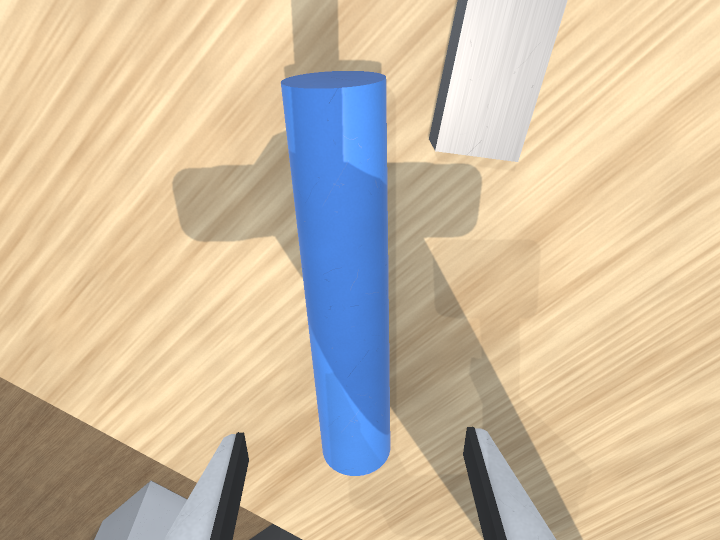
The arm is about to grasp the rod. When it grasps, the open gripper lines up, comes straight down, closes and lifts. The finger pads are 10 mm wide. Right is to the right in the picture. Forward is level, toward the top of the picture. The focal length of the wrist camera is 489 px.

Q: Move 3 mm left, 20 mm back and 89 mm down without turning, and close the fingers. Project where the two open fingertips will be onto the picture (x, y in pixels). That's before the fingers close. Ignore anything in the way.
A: (283, 304) and (407, 302)

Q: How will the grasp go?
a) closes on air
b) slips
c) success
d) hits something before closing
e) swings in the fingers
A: c
